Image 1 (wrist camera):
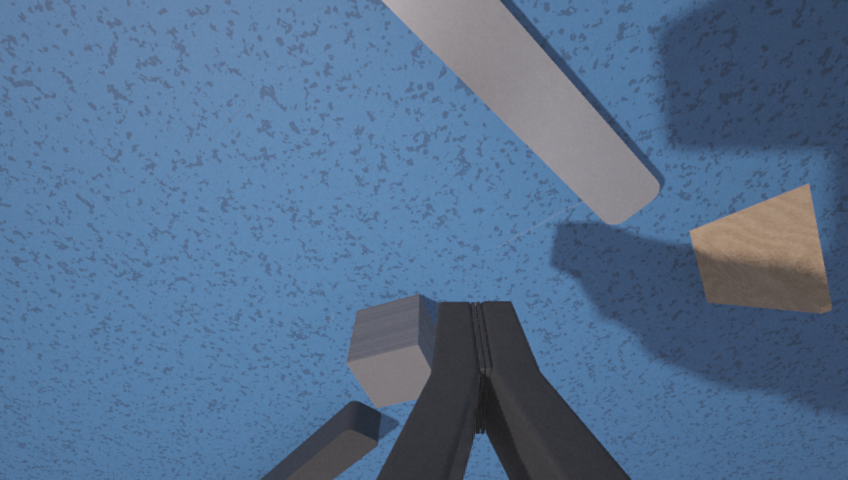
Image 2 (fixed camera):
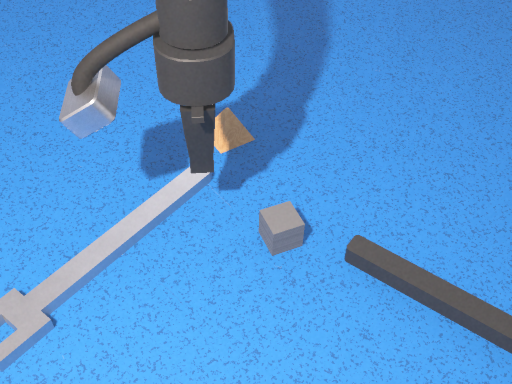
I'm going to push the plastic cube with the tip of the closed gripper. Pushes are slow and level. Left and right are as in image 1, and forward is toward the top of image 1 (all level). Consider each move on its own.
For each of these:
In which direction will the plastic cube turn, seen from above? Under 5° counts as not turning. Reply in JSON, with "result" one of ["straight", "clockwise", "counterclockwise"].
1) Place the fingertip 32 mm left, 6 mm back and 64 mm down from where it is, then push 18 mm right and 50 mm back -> {"result": "clockwise"}
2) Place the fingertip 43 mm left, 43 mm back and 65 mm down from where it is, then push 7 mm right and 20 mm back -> {"result": "counterclockwise"}
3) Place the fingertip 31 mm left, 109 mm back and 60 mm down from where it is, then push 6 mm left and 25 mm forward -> {"result": "clockwise"}
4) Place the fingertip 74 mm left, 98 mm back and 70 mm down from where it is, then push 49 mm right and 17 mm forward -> {"result": "counterclockwise"}
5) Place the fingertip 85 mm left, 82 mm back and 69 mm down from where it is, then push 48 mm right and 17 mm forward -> {"result": "clockwise"}
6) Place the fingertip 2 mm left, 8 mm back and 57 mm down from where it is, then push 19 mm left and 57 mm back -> {"result": "clockwise"}
